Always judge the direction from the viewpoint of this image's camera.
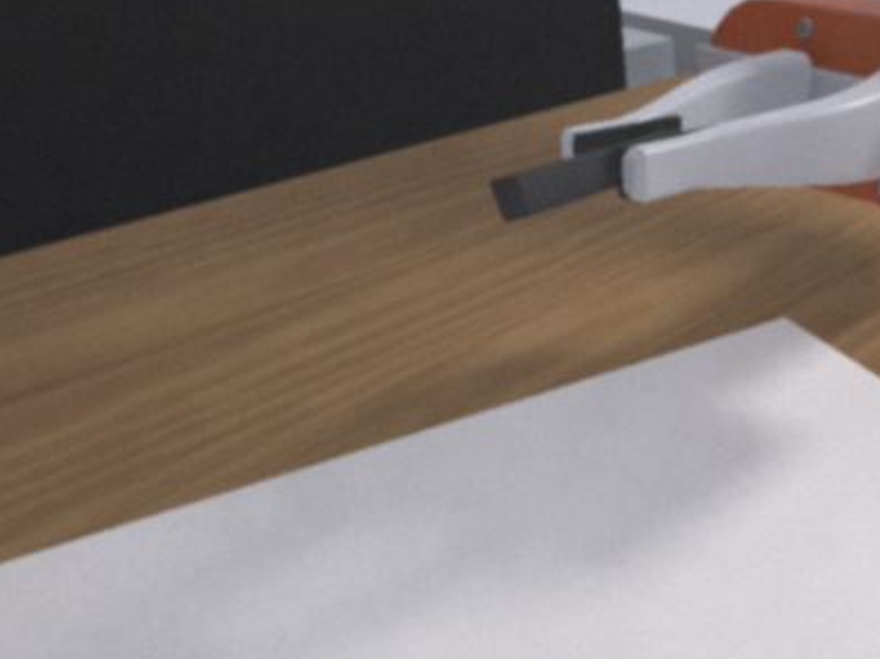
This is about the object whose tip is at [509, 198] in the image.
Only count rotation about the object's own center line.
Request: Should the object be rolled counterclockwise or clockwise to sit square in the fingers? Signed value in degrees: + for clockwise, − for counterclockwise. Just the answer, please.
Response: 19.8
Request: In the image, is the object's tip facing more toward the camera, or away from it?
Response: toward
